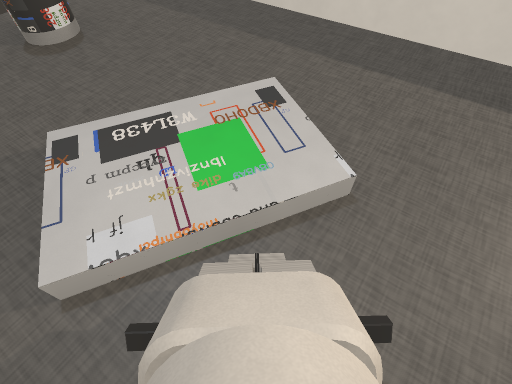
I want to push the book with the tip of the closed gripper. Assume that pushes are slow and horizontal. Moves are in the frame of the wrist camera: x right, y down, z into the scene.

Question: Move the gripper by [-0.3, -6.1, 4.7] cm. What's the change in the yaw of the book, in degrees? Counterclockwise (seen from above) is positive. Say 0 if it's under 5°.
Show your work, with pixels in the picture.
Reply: The push goes from [257, 272] to [252, 170].
In the picture, it goes mostly up.
The center of mass is at [192, 162]. Projected to the push's height, it's at [191, 158].
The push's line passes right of the center of mass.
Pushing up, right of the center of mass, turns it counterclockwise.
Answer: 18

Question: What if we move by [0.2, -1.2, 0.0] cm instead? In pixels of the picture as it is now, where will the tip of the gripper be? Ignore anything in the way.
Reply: [261, 250]

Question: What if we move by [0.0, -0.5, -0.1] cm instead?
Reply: [257, 263]
